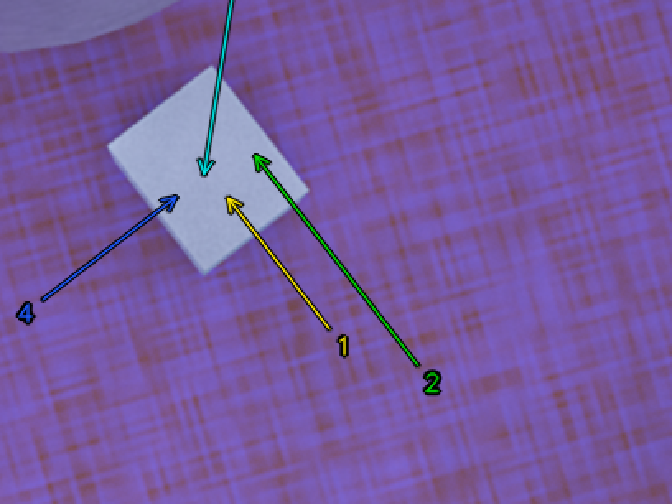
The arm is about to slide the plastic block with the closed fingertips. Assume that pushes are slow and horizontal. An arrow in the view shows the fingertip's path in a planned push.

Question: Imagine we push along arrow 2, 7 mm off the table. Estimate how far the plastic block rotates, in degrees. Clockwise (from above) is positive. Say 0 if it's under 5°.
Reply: -22
